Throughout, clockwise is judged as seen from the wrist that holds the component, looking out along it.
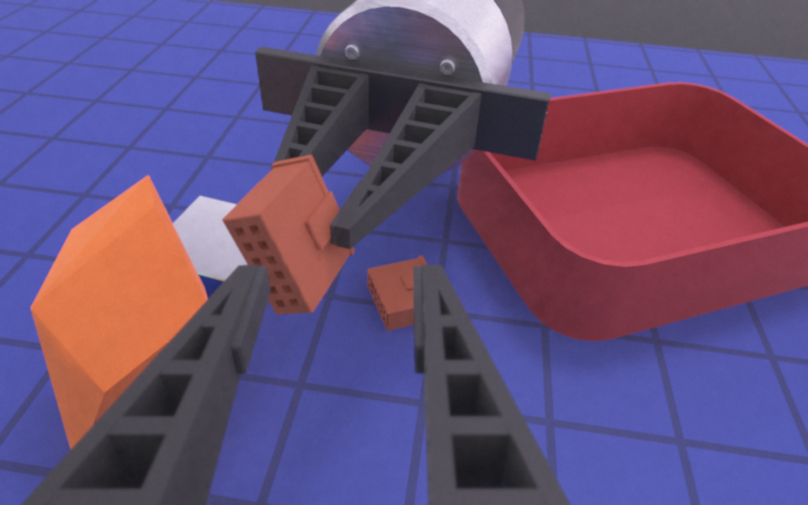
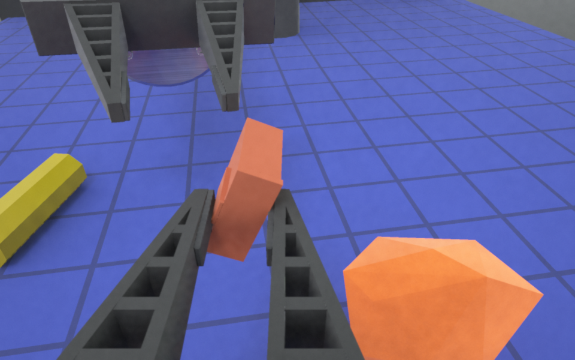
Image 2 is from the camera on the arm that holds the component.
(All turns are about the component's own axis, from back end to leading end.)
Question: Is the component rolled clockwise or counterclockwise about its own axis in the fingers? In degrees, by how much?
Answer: 22 deg clockwise
